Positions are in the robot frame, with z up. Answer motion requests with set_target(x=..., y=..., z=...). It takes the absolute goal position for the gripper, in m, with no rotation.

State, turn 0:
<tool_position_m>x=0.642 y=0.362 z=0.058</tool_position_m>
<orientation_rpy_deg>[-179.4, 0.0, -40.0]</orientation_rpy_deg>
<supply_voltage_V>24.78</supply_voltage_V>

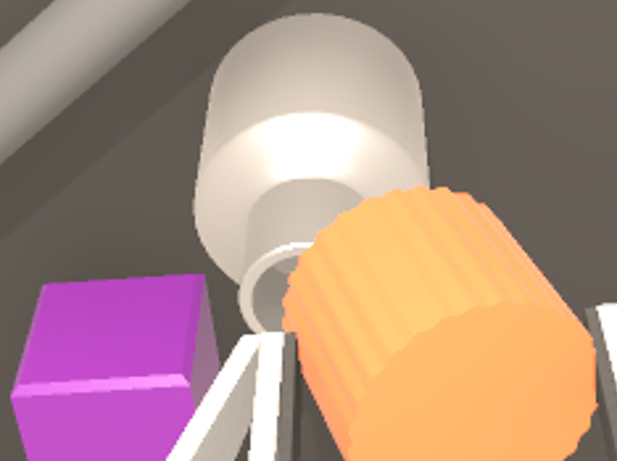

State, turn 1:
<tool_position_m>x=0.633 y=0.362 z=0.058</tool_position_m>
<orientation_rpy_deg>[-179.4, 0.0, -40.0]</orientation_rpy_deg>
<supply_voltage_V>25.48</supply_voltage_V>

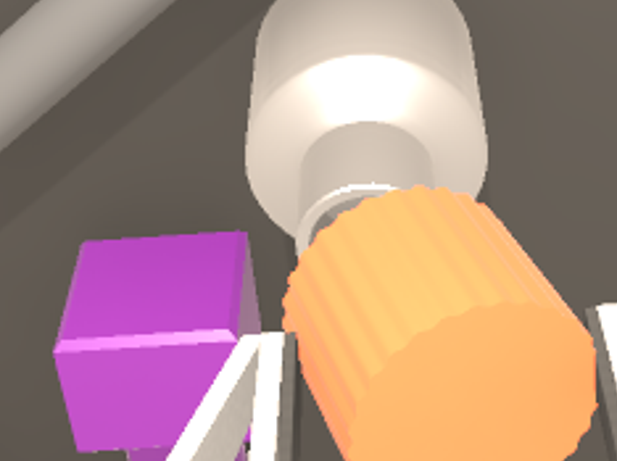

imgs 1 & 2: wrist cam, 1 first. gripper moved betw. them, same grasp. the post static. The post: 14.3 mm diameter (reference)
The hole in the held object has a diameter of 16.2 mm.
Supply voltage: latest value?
25.48 V
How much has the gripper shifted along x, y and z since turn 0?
x=-0.009 y=0.000 z=0.000
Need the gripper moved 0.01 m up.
set_target(x=0.633, y=0.362, z=0.068)
